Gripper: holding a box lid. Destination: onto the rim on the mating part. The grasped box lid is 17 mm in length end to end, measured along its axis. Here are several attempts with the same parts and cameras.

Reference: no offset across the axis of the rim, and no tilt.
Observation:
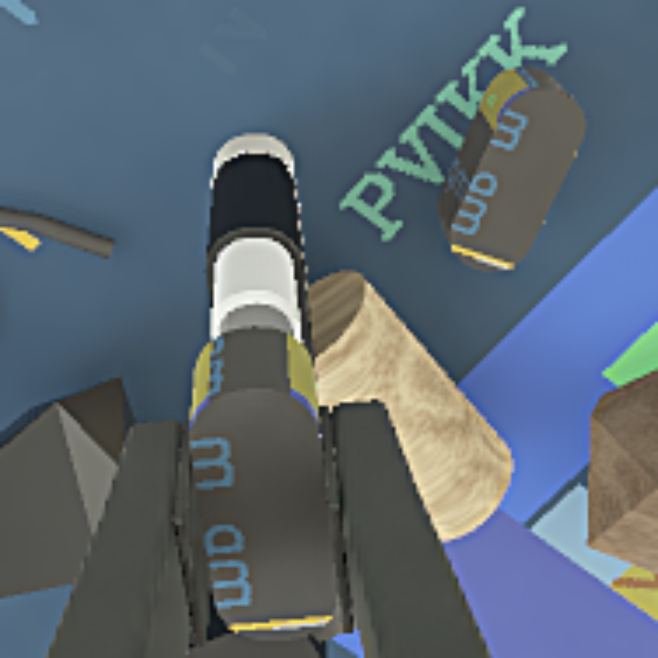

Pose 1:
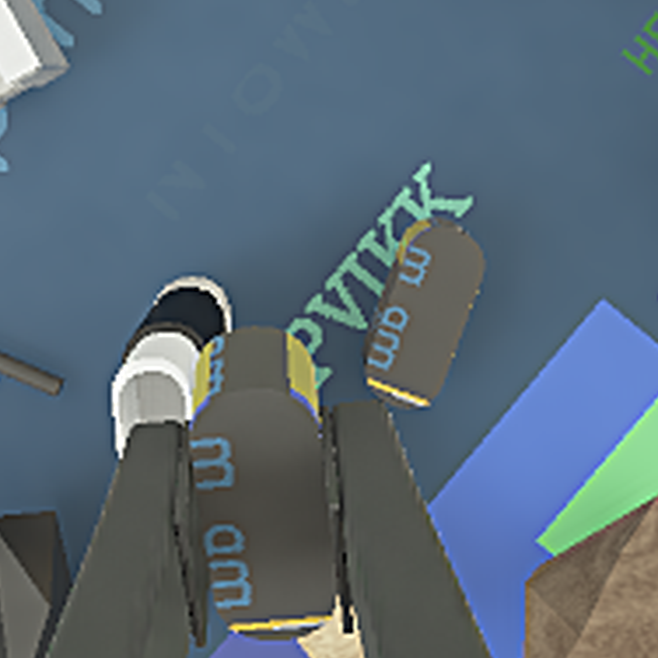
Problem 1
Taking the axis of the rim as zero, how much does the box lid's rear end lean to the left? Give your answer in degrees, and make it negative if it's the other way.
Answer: -8
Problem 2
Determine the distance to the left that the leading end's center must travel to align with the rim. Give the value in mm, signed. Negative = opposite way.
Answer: 17.6
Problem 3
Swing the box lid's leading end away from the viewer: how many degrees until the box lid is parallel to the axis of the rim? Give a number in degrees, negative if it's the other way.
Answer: 16
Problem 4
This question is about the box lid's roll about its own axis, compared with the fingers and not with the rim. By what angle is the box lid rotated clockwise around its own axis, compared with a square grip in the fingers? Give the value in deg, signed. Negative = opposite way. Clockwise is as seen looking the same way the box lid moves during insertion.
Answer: 0
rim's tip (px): (158, 465)

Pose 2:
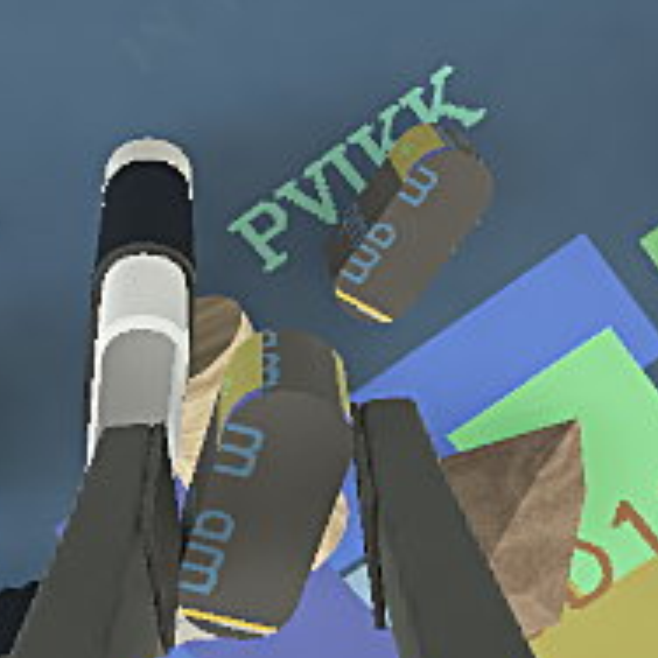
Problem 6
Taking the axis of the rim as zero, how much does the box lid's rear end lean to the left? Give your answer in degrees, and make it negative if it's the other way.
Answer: 5
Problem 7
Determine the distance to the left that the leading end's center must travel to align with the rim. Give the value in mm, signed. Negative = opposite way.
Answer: 20.9
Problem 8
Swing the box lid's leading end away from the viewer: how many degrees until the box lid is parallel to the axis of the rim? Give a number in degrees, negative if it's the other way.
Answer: -1
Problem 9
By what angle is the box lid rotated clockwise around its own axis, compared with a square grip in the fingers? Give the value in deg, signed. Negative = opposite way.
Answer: 22
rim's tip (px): (135, 424)

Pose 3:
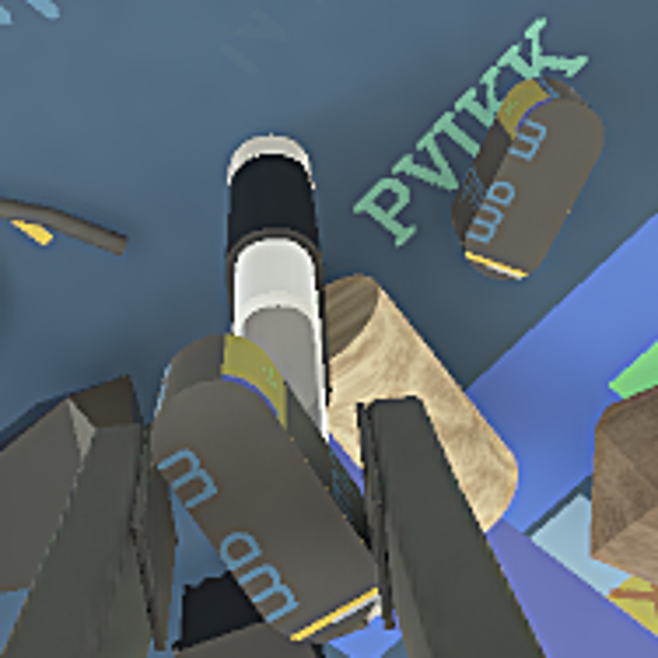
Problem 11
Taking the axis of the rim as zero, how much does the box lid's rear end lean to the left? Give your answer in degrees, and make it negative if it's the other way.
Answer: 1
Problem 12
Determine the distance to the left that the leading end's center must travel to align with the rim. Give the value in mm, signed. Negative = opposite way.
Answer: -3.1
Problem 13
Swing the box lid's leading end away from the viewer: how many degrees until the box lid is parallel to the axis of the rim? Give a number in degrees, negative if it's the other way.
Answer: -9
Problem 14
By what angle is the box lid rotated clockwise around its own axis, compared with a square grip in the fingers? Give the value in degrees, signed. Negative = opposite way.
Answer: -26
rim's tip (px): (282, 396)

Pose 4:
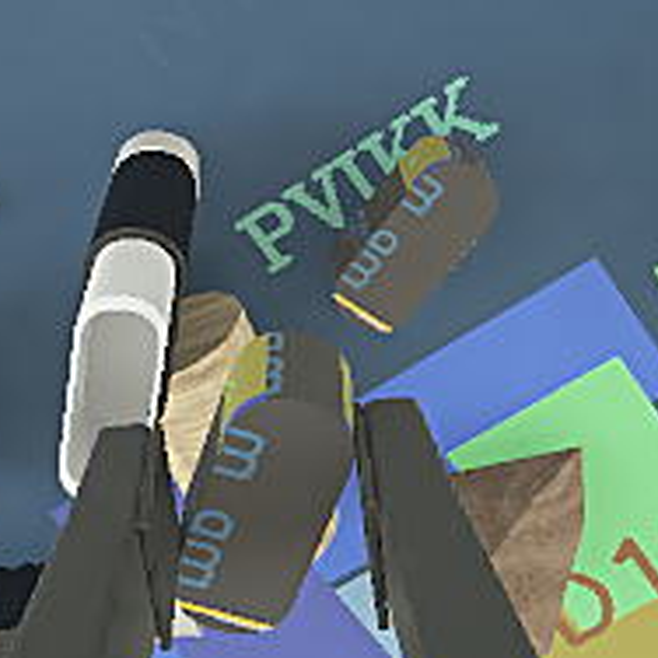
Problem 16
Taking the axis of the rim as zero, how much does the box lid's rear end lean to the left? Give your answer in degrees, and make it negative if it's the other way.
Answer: 2
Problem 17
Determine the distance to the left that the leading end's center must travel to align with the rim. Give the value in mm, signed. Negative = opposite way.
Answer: 26.6
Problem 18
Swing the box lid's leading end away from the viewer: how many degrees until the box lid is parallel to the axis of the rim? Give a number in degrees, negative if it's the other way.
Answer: 3
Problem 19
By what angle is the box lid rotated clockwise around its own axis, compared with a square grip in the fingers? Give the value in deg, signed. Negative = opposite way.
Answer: 24
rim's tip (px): (111, 403)

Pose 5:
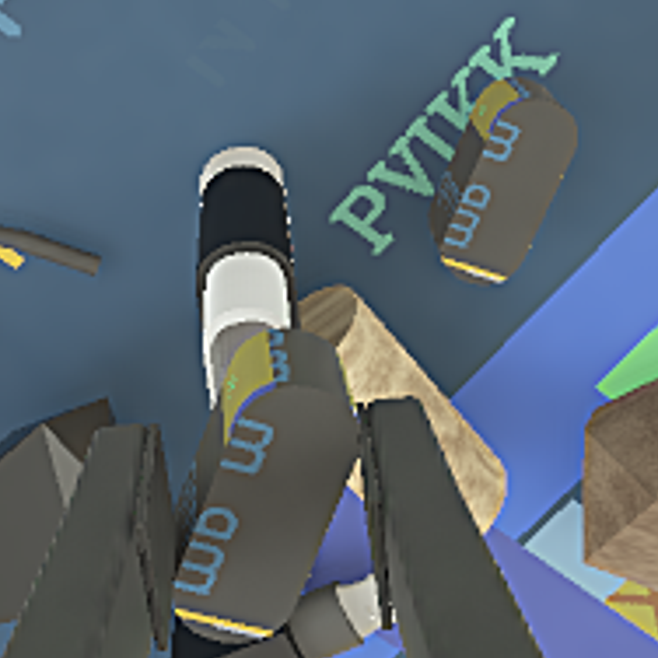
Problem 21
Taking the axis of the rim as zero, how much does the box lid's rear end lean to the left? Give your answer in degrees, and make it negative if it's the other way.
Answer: -2
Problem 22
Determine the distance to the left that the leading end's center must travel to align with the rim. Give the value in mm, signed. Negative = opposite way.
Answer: 0.0
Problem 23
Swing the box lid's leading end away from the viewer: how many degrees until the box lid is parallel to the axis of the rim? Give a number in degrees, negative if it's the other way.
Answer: -1
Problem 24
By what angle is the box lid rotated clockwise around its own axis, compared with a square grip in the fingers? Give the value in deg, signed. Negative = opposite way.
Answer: 26
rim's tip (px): (256, 413)

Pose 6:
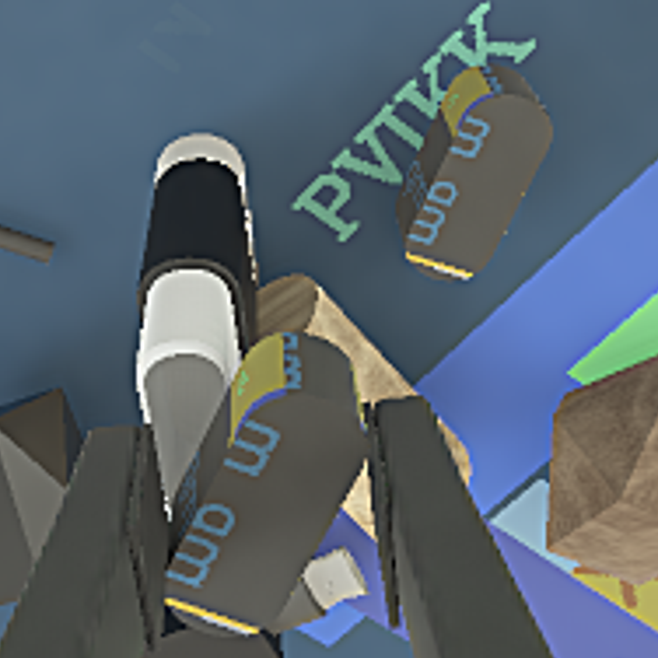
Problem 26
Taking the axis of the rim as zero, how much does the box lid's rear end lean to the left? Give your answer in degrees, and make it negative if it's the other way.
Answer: 1
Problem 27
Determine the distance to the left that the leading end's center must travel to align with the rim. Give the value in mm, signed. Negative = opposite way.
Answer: 11.4
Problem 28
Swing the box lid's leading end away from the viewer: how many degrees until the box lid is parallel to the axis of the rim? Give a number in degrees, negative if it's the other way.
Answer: -5
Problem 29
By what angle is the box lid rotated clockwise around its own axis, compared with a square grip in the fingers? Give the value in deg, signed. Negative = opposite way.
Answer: 31
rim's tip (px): (194, 442)

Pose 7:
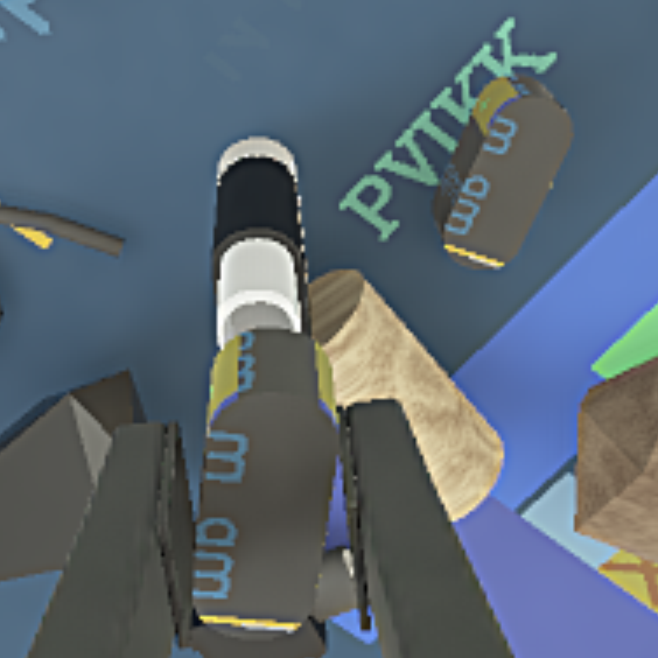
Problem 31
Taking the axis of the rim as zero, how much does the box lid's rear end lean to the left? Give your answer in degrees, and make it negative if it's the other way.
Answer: 0
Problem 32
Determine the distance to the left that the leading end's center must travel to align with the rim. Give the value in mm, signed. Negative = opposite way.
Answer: -0.6
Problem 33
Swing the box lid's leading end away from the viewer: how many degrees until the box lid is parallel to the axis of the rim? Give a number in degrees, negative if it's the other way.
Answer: 1
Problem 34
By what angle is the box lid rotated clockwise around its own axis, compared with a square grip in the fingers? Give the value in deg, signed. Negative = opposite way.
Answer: 13
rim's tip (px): (265, 386)
